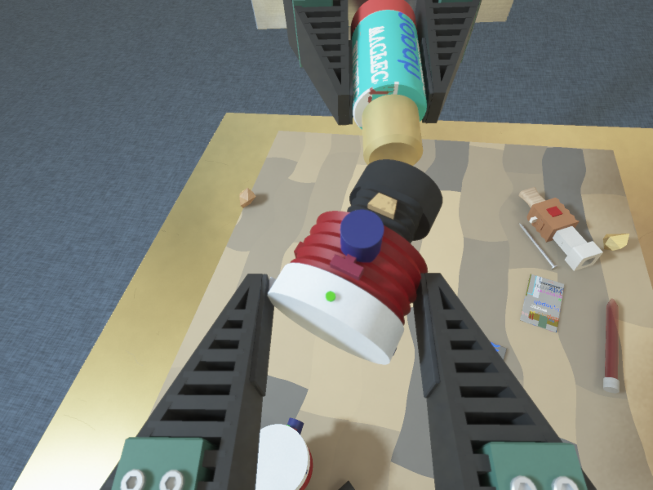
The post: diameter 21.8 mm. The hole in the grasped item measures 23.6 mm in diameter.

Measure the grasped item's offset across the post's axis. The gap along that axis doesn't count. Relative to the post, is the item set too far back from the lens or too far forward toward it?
Too far forward toward the lens, 2.6 mm.
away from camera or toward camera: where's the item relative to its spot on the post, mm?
toward camera, 2.6 mm
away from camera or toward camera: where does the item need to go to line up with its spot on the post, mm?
away from camera, 2.6 mm
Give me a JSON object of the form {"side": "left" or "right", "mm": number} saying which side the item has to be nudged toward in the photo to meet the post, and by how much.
{"side": "left", "mm": 2.2}
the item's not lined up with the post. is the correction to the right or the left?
to the left
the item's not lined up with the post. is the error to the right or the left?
to the right
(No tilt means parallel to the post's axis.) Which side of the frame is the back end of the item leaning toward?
Left
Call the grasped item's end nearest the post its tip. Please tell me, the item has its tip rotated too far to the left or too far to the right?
Too far to the right.
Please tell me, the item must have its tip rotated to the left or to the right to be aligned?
To the left.
